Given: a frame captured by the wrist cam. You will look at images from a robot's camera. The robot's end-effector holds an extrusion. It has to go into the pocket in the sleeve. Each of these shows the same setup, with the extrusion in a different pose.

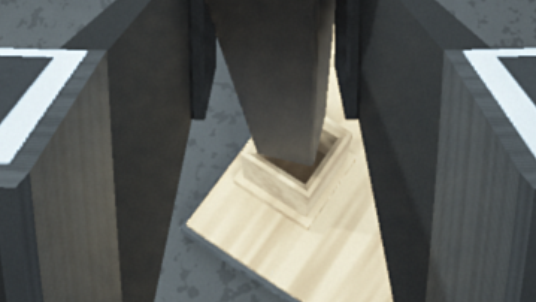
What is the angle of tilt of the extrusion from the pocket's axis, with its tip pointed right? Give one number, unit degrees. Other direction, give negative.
+2
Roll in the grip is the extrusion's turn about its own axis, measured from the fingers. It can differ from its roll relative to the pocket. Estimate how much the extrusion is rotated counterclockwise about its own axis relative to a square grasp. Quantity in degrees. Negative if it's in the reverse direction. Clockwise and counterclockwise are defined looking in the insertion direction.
-14
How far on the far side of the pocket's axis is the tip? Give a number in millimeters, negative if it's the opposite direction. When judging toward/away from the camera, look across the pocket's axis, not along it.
+1.0
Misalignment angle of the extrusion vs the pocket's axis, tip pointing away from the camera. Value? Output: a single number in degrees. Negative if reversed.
+10
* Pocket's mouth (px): (297, 143)
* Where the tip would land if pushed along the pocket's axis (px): (290, 139)
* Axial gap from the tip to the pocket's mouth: 6.4 mm

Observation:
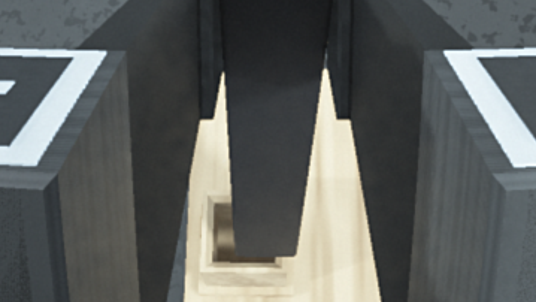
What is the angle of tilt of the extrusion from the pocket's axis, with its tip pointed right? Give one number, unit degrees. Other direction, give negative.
-1
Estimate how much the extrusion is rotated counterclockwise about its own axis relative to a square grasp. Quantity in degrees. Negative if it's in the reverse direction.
0
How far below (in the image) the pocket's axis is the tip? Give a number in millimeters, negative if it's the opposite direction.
-0.2
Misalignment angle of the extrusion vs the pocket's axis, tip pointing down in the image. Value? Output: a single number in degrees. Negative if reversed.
+5
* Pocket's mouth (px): (244, 231)
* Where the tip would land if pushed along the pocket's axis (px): (266, 230)
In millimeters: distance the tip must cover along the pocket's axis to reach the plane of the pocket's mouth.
Can't tell exactly from nearly end-on: roughly 0 to 7 mm. A side view would help.

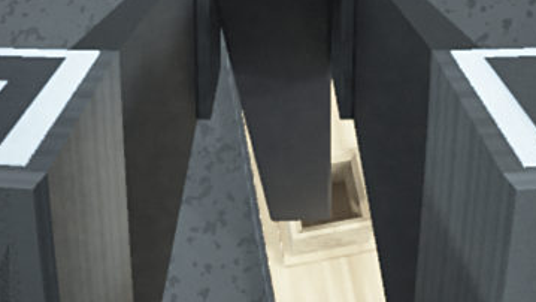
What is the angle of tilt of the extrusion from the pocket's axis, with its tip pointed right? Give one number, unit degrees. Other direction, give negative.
+3
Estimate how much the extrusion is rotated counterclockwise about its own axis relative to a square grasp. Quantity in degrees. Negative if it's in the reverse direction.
+1
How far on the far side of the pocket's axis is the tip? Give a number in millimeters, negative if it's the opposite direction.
-1.6
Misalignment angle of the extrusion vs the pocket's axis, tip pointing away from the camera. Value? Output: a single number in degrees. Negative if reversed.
+1
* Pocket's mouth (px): (326, 192)
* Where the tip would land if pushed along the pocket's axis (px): (299, 194)
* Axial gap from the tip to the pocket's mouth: 2.7 mm
